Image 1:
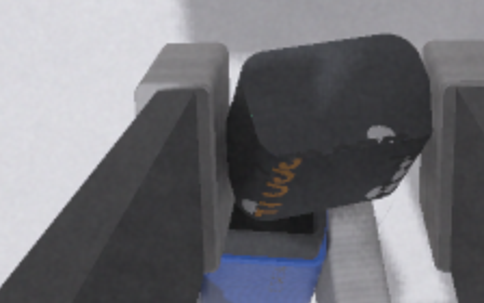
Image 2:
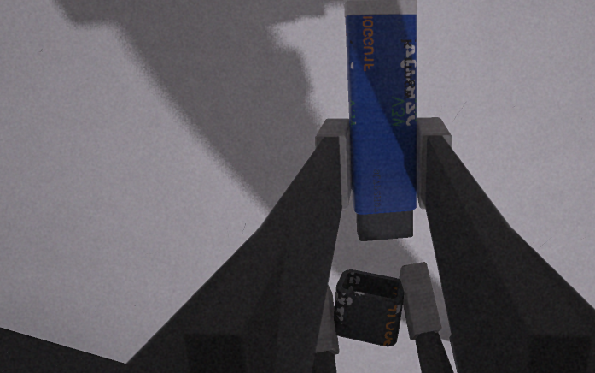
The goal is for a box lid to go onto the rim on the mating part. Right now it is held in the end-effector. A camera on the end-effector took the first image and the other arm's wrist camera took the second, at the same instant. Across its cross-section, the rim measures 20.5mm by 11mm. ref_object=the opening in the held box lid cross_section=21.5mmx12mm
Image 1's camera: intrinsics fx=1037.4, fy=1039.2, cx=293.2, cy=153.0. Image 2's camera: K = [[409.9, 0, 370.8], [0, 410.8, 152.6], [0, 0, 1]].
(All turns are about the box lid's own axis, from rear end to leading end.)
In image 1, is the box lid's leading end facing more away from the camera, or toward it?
Away
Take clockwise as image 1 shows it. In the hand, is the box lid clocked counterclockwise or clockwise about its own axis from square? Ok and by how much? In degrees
Counterclockwise, 17°
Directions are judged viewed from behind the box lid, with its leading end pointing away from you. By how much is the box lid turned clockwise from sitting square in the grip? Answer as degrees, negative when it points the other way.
-17
